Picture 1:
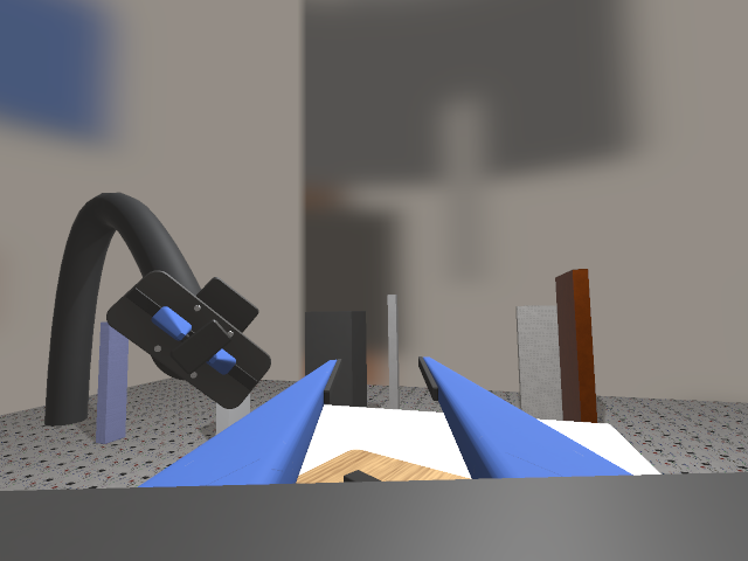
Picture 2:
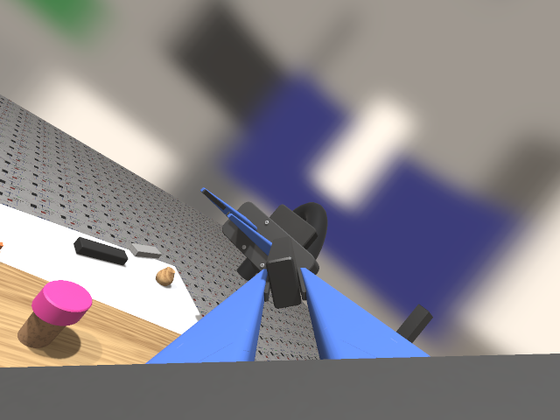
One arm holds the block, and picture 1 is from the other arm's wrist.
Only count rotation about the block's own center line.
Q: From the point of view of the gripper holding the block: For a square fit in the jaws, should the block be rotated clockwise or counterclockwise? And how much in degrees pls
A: 9 deg clockwise
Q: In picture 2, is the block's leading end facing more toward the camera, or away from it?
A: away
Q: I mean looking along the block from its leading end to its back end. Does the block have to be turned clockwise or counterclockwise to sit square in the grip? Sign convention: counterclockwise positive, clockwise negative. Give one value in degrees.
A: 9
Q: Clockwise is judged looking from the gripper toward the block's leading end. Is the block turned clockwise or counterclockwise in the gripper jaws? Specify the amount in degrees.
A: 9 deg counterclockwise
